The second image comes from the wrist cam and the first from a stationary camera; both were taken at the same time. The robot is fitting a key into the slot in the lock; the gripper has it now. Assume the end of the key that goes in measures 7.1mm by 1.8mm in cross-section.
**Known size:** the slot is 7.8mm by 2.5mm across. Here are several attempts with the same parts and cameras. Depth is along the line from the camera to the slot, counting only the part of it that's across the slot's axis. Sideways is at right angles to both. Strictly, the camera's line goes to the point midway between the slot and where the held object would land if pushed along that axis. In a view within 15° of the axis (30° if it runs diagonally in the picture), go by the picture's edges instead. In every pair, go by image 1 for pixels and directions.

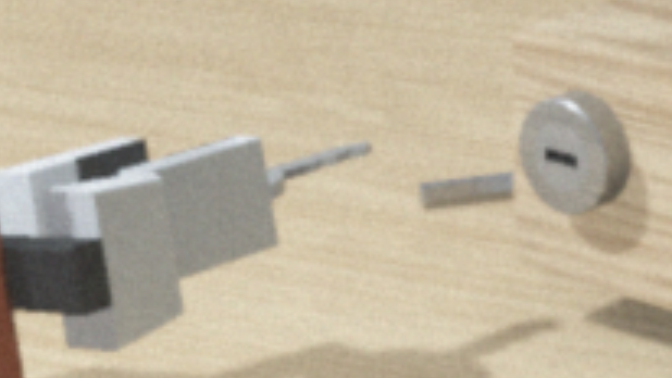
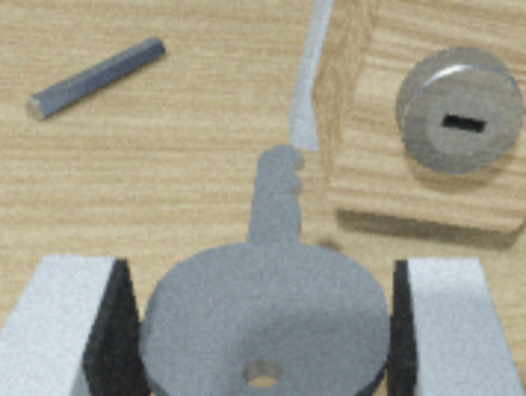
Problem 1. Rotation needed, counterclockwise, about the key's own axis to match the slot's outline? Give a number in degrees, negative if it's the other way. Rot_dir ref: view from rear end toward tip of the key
-12

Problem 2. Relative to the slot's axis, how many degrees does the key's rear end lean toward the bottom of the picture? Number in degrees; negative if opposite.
-2

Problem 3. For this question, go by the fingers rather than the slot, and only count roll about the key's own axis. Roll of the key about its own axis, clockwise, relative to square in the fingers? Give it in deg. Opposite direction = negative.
2
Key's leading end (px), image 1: (367, 146)
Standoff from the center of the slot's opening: 17.6 mm

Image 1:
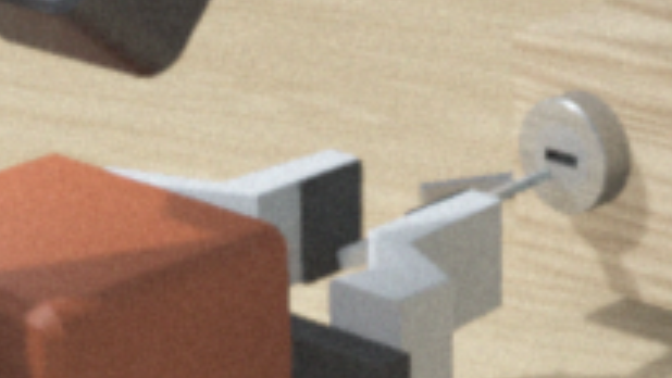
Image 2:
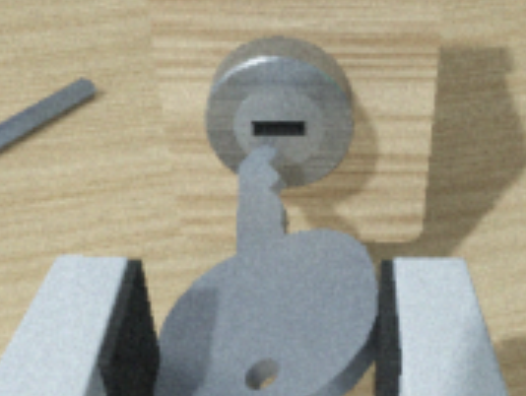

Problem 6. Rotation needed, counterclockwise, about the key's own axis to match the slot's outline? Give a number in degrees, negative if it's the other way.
-23

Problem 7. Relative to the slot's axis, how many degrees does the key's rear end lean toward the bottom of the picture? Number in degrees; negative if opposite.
2

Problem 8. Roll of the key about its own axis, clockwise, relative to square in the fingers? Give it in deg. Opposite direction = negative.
-23
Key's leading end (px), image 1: (546, 173)
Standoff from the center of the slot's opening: 1.2 mm

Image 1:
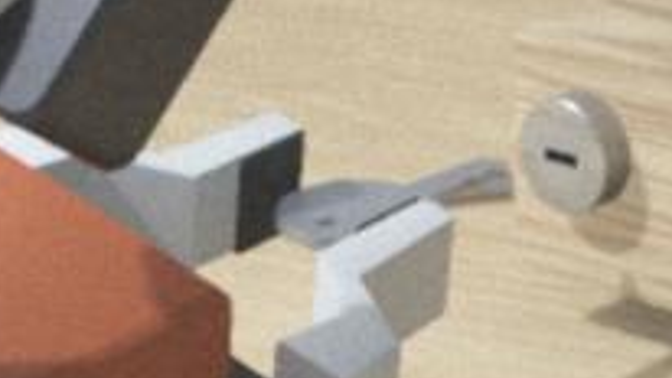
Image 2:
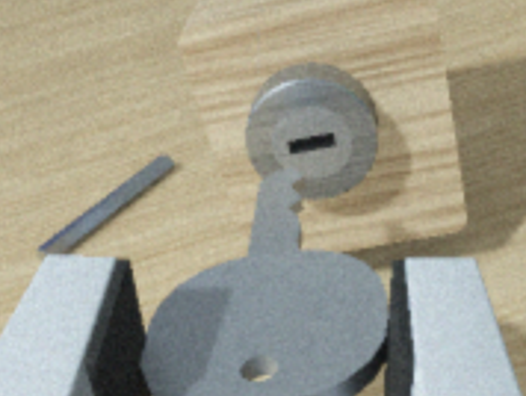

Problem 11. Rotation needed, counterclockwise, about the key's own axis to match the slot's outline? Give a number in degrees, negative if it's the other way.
4

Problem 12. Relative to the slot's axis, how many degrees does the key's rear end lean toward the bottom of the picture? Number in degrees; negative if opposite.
0

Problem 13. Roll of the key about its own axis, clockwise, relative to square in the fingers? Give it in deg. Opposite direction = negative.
-9
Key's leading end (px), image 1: (503, 163)
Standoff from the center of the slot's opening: 12.1 mm

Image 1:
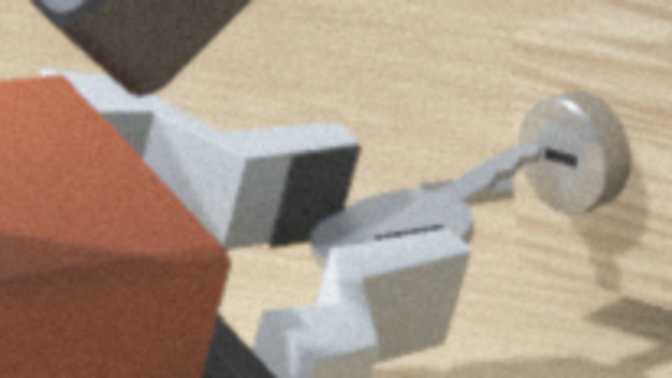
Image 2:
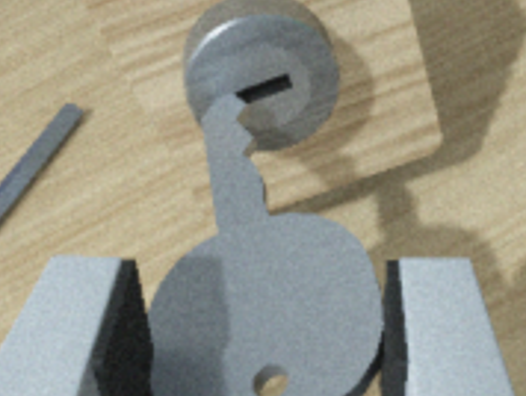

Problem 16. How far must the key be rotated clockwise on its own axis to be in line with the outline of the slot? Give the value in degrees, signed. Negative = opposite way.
0

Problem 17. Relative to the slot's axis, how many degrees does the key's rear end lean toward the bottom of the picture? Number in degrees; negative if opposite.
8

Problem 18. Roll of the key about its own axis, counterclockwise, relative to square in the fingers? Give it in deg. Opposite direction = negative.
16
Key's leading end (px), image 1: (536, 148)
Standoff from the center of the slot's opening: 0.7 mm
